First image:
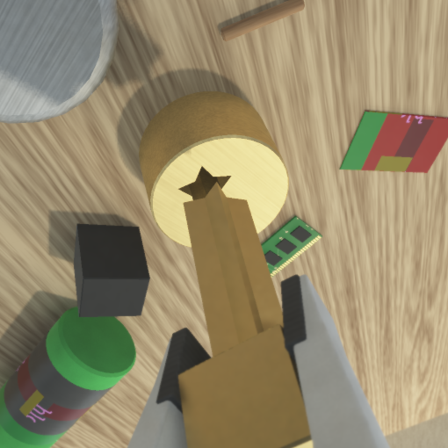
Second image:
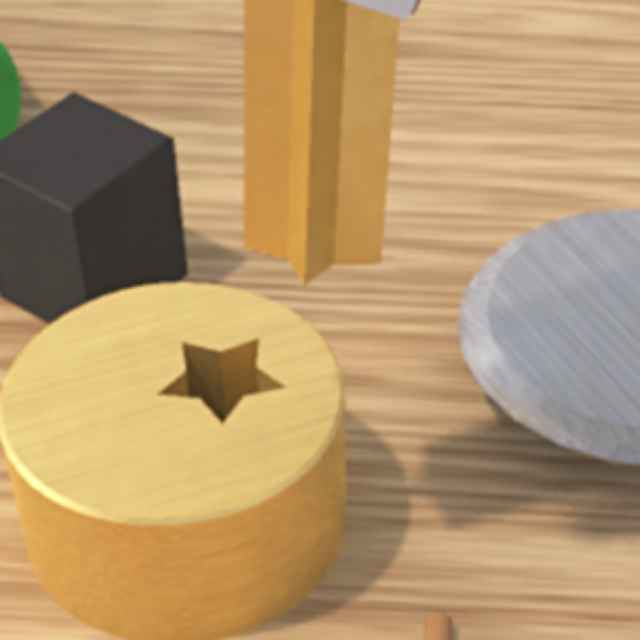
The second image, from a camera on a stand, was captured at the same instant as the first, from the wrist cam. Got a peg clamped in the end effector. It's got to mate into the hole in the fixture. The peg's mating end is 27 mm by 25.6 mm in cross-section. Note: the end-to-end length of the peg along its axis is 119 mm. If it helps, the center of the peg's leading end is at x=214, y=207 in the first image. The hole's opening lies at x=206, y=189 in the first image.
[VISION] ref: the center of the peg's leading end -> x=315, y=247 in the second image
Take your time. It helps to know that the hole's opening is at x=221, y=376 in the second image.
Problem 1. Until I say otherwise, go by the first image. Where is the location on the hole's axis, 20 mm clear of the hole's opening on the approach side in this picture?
x=215, y=215

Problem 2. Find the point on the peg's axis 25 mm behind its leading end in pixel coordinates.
x=224, y=248

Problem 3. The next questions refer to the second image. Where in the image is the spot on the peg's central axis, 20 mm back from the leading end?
x=318, y=159

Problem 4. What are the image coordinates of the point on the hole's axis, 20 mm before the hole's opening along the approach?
x=215, y=305

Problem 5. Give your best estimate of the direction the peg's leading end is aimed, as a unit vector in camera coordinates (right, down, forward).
[-0.03, 0.72, 0.70]

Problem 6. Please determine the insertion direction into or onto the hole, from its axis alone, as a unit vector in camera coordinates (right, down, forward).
[0.02, 0.68, 0.74]

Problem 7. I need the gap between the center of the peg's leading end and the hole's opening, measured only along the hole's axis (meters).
0.0376 m

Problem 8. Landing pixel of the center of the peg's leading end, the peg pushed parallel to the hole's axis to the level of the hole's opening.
x=319, y=386

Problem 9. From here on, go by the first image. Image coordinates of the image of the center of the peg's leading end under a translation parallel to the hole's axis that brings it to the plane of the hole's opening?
x=195, y=155

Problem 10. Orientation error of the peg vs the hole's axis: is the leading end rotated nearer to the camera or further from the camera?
Further

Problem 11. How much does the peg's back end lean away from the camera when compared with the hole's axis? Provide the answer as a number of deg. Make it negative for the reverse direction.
-3

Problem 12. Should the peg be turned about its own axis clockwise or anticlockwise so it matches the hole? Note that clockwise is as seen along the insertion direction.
Anticlockwise

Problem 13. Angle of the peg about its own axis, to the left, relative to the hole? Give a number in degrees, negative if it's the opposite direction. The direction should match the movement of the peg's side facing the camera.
-11

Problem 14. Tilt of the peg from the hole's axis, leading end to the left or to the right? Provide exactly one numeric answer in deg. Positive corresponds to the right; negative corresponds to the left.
4

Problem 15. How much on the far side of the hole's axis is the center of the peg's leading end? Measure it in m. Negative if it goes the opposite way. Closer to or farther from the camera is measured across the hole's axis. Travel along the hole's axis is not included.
-0.0213
